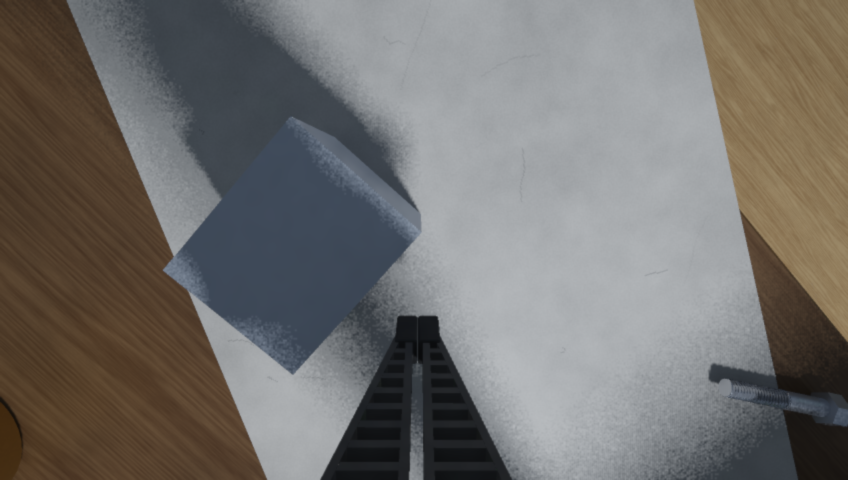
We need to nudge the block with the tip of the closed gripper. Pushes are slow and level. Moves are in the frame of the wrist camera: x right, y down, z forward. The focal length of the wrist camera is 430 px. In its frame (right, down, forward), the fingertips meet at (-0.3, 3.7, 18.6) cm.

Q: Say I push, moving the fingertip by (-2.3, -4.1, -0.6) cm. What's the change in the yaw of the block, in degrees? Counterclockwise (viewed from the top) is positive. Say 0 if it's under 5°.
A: 17

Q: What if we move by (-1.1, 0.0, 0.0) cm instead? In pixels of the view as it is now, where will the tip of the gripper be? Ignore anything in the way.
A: (391, 326)

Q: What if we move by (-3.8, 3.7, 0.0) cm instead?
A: (329, 411)

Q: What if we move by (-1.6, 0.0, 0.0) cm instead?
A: (380, 326)

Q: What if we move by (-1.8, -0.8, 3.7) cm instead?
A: (384, 296)

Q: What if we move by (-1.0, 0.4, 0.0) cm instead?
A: (394, 335)

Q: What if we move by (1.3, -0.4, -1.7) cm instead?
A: (449, 325)

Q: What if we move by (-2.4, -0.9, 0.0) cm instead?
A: (363, 306)

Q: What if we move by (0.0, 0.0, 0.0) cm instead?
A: (418, 326)
